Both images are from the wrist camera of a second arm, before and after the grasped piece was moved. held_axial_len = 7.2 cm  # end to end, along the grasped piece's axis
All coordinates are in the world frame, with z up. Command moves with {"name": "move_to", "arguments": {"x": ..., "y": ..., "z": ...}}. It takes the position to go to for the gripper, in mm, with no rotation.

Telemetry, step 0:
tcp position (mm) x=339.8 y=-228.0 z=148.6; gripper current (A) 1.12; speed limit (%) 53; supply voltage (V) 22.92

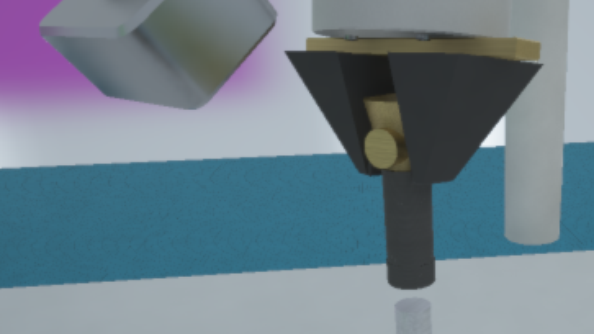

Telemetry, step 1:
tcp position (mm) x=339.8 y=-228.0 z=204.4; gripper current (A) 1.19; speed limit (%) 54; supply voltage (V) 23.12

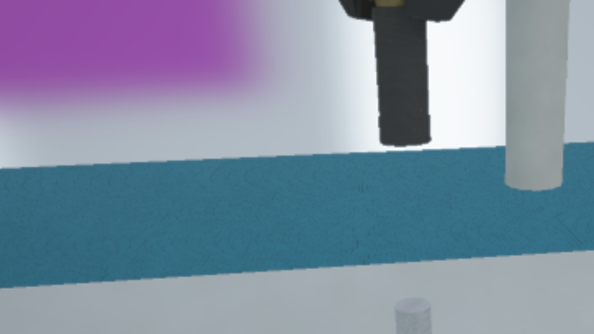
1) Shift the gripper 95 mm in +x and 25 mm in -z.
{"name": "move_to", "arguments": {"x": 434.8, "y": -228.0, "z": 179.4}}
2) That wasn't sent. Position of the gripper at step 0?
x=339.8 y=-228.0 z=148.6
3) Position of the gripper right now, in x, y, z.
x=339.8 y=-228.0 z=204.4
